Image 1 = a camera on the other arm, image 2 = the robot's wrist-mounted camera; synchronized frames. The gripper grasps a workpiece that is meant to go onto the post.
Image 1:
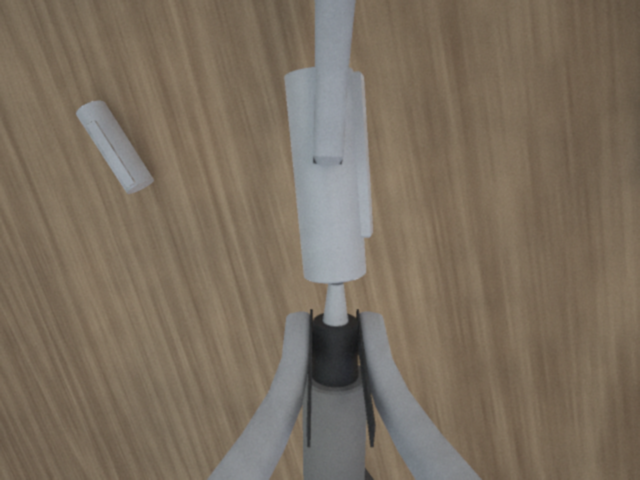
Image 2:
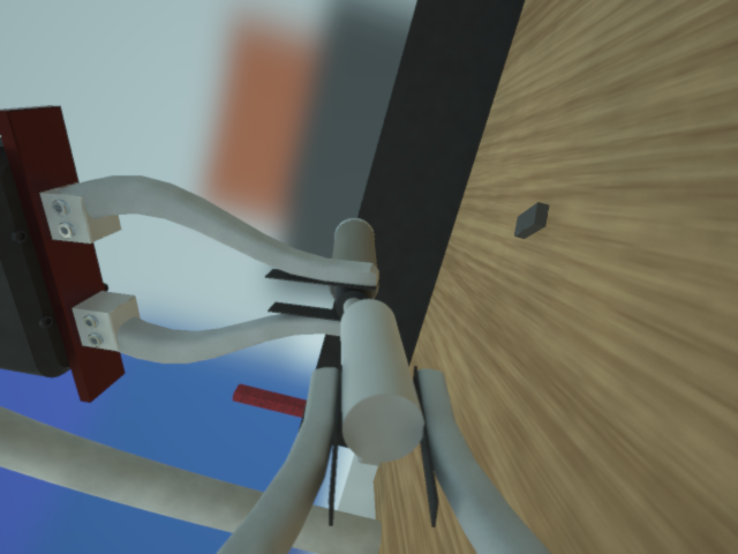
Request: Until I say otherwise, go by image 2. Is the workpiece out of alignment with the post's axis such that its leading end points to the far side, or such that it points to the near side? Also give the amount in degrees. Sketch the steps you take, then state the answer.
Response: If it were straight, the workpiece would be seen about 30° from end-on
It's seen about 25° from end-on
Its tail end leans 30 - 25 = 5° to the near side, so its leading end points to the far side
=> 5° to the far side
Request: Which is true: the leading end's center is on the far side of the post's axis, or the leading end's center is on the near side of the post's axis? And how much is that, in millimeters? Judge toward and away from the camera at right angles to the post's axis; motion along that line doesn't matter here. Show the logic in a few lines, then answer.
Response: Image 2: leading end at (368, 324), post at (353, 322)
Image 1: leading end at (335, 274), post at (335, 282)
Let g be the gap along the axis, d the offset away from image 2's camera, and s the offset to the right in image 2
s ≈ 4.6 mm
In image 2 it looks 0.4 mm out along the axis: 0.5 g + 0.87 d - 0.03 s = 0.4
In image 1 it looks 2.4 mm out along the axis: 0.94 g + 0.02 d + 0.33 s = 2.4
Solving: g = 0.9 mm, d = 0.1 mm
=> 0.1 mm to the far side
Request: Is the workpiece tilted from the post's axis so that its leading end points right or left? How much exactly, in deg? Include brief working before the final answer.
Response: Leading end at (368, 324)
50 mm back along its center line: (382, 424)
If it were straight, that would be at (373, 440)
The difference has a component of 9.5 px right
At about 4.69 px/mm, that's 9.5 / 4.69 = 2.0 mm
Its tail end leans asin(2.0 / 50) = 2° that way, so its leading end points left
=> 2° left
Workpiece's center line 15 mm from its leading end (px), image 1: (330, 220)
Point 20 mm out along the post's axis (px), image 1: (336, 207)
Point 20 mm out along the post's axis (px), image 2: (352, 359)
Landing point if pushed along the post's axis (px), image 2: (368, 322)
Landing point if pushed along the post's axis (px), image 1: (334, 277)
